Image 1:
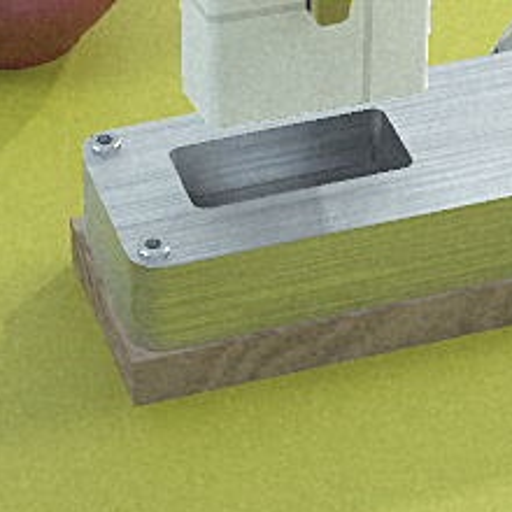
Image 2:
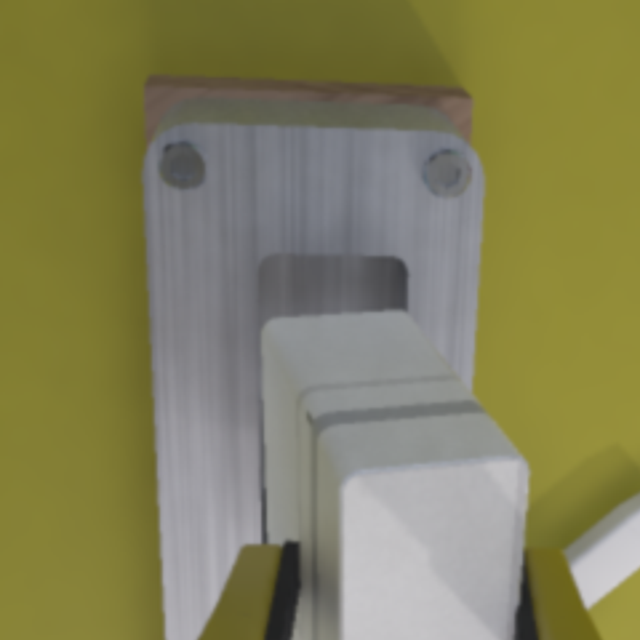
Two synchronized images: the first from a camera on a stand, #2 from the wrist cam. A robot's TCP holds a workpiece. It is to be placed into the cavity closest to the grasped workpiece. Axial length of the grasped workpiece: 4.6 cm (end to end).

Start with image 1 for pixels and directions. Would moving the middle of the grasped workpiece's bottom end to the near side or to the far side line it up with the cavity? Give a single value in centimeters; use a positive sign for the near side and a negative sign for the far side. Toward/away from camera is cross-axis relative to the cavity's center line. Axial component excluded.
0.1
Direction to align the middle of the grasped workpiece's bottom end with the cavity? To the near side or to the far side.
Near side
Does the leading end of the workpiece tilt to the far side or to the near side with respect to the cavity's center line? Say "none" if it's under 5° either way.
Near side
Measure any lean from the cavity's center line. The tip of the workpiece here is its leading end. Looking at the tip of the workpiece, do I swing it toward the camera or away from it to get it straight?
Away
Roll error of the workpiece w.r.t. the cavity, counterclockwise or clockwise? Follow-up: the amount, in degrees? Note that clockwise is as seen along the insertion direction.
Counterclockwise, 1.2°
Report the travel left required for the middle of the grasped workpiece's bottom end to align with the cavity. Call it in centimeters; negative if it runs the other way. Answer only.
0.2
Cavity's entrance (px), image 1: [290, 157]
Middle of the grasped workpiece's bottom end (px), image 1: [303, 90]
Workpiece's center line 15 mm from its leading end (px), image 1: [304, 23]
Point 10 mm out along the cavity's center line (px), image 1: [291, 119]
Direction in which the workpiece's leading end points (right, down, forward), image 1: [0.04, 0.80, 0.59]
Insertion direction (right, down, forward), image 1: [0.03, 0.69, 0.73]
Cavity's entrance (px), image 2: [332, 414]
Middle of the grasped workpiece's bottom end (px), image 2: [338, 475]
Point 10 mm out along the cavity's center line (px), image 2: [335, 439]
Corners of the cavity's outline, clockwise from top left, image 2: [257, 253], [409, 256], [398, 556], [261, 558]
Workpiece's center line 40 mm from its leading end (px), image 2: [415, 626]
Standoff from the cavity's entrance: 1.7 cm
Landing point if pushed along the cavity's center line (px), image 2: [332, 430]
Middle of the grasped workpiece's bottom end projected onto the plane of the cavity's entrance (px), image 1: [301, 155]
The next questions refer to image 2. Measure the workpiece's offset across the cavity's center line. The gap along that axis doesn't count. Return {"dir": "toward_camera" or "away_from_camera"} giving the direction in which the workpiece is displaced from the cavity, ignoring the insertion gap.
{"dir": "away_from_camera"}
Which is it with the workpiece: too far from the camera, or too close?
Too far from the camera, 3 mm.
